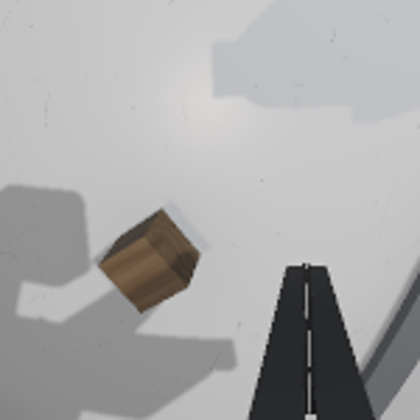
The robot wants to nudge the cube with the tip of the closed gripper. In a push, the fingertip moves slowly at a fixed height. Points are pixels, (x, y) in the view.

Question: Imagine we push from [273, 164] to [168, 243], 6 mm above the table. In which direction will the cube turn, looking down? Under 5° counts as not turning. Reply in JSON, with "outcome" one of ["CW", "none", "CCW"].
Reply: {"outcome": "none"}
